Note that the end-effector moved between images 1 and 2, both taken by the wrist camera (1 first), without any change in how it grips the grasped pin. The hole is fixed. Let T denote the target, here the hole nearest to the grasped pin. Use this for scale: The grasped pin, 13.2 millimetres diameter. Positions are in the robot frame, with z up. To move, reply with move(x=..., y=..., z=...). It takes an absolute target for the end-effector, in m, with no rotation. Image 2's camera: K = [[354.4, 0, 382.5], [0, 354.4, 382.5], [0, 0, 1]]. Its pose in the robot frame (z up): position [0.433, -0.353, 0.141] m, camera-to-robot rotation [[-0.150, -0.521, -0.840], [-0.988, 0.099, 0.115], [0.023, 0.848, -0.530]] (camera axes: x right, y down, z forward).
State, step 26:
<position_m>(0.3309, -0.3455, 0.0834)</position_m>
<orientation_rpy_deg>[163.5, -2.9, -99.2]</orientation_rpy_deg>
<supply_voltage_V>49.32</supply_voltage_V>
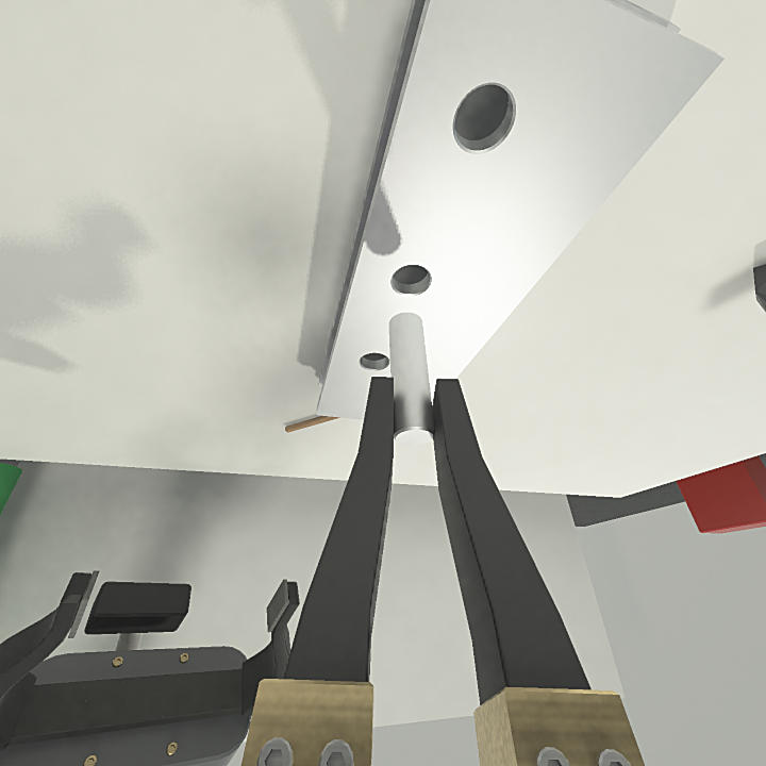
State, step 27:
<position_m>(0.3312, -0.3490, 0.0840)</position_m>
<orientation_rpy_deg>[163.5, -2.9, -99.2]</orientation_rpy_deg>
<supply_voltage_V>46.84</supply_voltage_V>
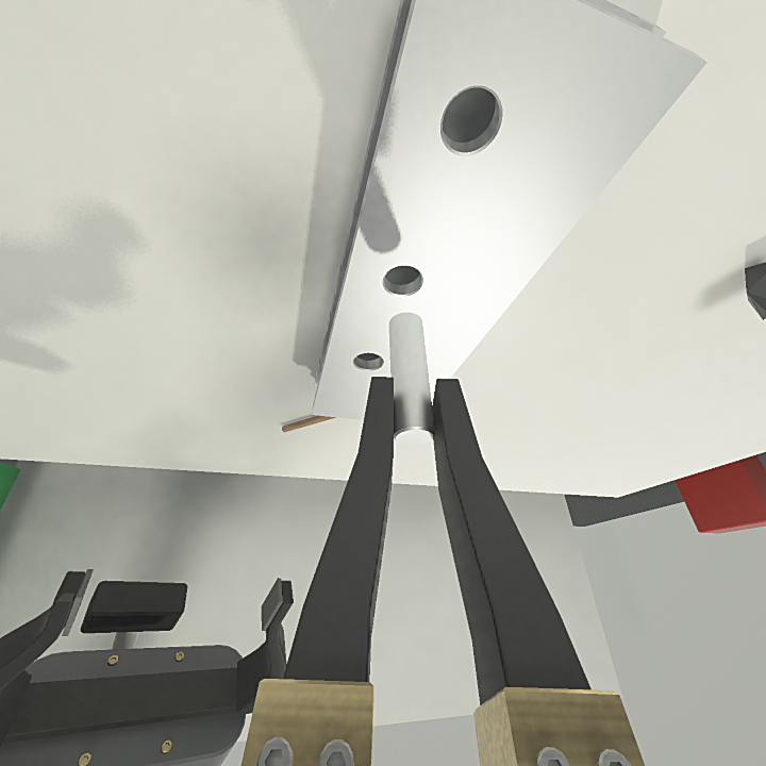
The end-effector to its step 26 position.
move(x=0.3309, y=-0.3455, z=0.0834)

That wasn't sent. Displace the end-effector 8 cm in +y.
move(x=0.3312, y=-0.2690, z=0.0840)

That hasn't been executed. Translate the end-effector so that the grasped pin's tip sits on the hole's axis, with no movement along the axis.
move(x=0.3313, y=-0.3492, z=0.0840)
